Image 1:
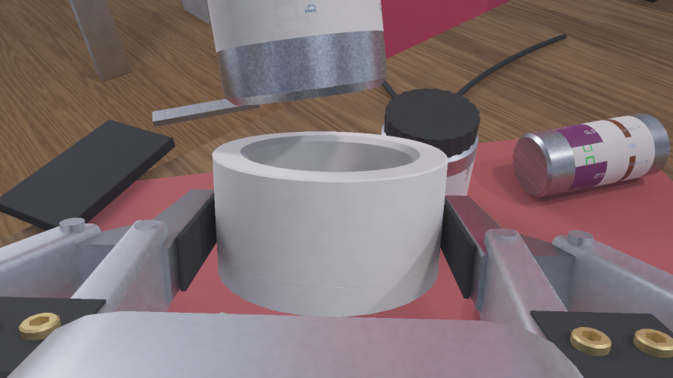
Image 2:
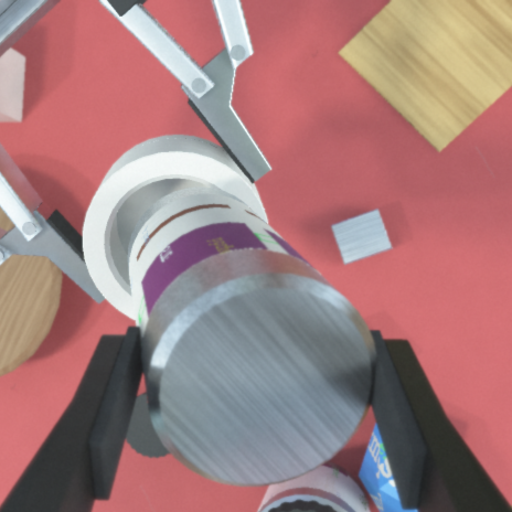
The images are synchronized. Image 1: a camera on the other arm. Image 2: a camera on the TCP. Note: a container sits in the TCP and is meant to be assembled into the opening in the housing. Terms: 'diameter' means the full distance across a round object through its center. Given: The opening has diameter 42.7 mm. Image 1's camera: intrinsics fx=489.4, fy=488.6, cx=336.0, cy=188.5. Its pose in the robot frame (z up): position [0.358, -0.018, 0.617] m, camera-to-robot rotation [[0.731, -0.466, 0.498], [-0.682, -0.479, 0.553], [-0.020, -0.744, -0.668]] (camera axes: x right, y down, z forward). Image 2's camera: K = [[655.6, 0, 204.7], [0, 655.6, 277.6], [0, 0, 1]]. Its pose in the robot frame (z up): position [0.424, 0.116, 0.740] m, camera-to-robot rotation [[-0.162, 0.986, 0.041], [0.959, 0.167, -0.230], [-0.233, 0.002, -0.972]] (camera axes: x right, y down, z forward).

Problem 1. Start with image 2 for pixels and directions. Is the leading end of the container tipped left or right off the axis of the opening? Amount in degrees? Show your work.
Leading end at (197, 255)
50 mm back along its center line: (229, 315)
If it were straight, that would be at (199, 330)
The difference has a component of 29.2 px right
At about 4.43 px/mm, that's 29.2 / 4.43 = 6.6 mm
Its tail end leans asin(6.6 / 50) = 8° that way, so its leading end points left
Answer: Left, 8°

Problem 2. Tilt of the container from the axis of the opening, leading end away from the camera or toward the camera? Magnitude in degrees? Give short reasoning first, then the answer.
Leading end at (197, 255)
50 mm back along its center line: (229, 315)
If it were straight, that would be at (199, 330)
The difference has a component of 14.0 px toward the camera
At about 4.01 px/mm, that's 14.0 / 4.01 = 3.5 mm
Its tail end leans asin(3.5 / 50) = 4° that way, so its leading end points away from the camera
Answer: Away, 4°

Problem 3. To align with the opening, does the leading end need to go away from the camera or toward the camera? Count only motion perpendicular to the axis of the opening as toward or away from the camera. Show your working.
Image 2: leading end at (197, 255), opening at (176, 245)
Image 1: leading end at (307, 94), opening at (330, 150)
Let g be the gap along the axis, d the offset away from image 2's camera, and s the offset to the right in image 2
s ≈ 6.5 mm
In image 2 it looks 2.4 mm out along the axis: 0.33 g + 0.94 d - 0.05 s = 2.4
In image 1 it looks 14.1 mm out along the axis: 0.98 g + 0.15 d + 0.14 s = 14.1
Solving: g = 13.8 mm, d = -1.9 mm
Answer: Away
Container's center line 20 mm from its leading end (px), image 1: (296, 13)
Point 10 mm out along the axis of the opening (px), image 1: (331, 111)
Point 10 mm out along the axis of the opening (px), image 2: (176, 256)
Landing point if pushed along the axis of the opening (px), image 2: (197, 240)
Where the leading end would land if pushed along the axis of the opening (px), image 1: (307, 147)
